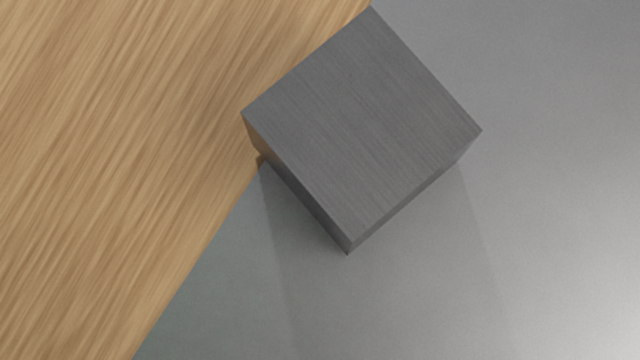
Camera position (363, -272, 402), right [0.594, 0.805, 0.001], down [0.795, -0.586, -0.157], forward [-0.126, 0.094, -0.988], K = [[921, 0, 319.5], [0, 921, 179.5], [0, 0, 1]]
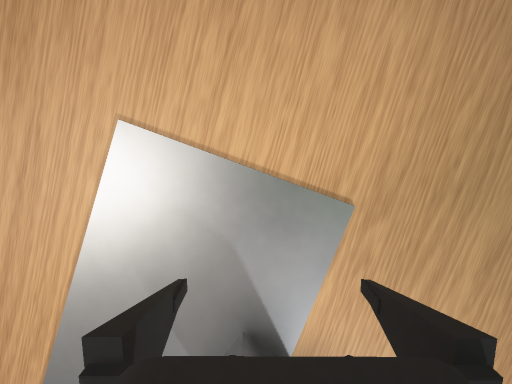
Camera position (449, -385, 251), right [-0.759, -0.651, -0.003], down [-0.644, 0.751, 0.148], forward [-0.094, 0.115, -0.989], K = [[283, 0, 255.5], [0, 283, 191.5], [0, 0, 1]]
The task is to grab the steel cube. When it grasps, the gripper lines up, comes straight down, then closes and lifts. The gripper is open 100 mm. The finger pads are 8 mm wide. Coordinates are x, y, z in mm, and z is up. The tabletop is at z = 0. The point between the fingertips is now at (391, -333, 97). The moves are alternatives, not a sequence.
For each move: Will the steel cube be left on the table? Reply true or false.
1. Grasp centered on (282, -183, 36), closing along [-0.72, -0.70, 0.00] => true
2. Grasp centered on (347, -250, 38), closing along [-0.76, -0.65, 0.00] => true
